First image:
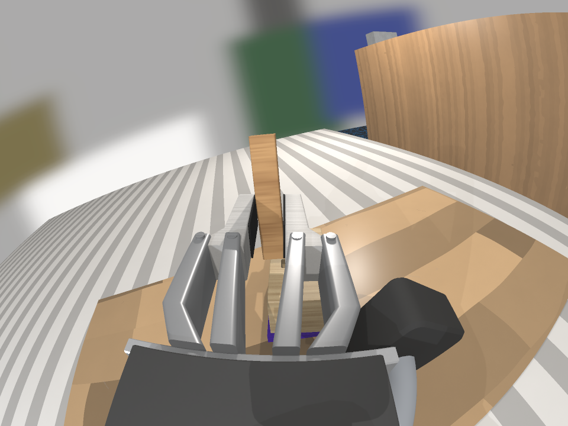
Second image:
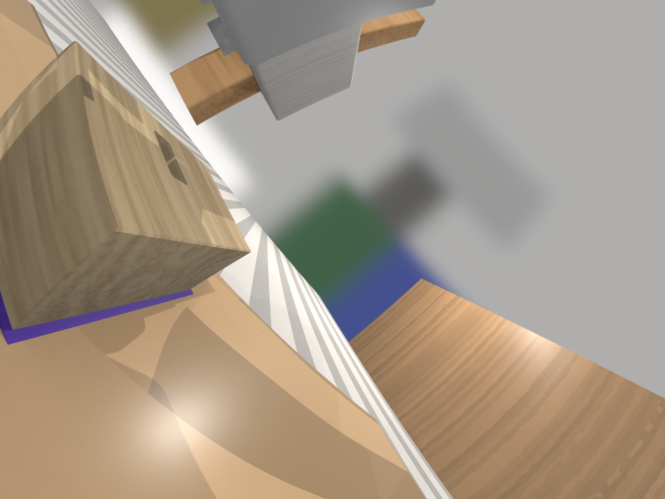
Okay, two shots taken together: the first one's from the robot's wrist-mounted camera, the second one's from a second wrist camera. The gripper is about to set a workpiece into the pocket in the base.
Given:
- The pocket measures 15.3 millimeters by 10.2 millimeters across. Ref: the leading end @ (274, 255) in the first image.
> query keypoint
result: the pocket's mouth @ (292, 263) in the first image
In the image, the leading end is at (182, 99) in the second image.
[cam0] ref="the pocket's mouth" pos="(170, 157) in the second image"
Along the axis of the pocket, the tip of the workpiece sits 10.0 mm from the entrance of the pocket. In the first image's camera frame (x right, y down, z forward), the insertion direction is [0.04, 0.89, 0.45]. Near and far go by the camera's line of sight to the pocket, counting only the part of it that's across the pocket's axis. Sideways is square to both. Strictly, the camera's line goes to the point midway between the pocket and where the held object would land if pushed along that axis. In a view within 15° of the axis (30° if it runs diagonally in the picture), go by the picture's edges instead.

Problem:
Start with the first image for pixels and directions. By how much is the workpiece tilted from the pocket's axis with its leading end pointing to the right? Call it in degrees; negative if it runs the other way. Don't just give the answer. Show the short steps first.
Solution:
Leading end at (274, 255)
50 mm back along its center line: (266, 181)
If it were straight, that would be at (269, 183)
The difference has a component of 3.4 px to the left
At about 1.74 px/mm, that's 3.4 / 1.74 = 2.0 mm
Its back end leans asin(2.0 / 50) = 2° that way, so its leading end points to the right
Answer: 2

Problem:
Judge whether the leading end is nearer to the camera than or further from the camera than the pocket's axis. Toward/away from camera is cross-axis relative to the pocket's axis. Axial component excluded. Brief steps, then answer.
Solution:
The first image: leading end at (274, 255), pocket at (292, 263)
The second image: leading end at (182, 99), pocket at (170, 157)
Let g be the gap along the axis, d the offset away from the first image's camera, and s the offset to the right in the first image
s ≈ -11.6 mm
In the first image it looks 5.4 mm out along the axis: 0.79 g + 0.62 d + 0.03 s = 5.4
In the second image it looks 10.4 mm out along the axis: 0.97 g + 0.2 d - 0.12 s = 10.4
Solving: g = 10.0 mm, d = -3.5 mm
Answer: nearer

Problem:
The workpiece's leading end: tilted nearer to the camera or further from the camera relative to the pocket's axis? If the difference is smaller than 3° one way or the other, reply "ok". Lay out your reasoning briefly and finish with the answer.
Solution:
Leading end at (274, 255)
50 mm back along its center line: (266, 181)
If it were straight, that would be at (269, 183)
The difference has a component of 2.8 px further from the camera
At about 0.58 px/mm, that's 2.8 / 0.58 = 4.8 mm
Its back end leans asin(4.8 / 50) = 6° that way, so its leading end points nearer to the camera
Answer: nearer
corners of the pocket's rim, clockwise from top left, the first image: (281, 259), (302, 258), (303, 267), (281, 268)
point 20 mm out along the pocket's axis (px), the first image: (291, 238)
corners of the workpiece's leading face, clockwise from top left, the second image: (168, 72), (179, 91), (197, 127), (187, 108)
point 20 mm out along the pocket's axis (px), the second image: (236, 117)
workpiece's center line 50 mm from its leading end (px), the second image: (342, 30)
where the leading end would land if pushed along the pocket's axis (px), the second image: (151, 120)
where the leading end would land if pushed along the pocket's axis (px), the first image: (275, 267)
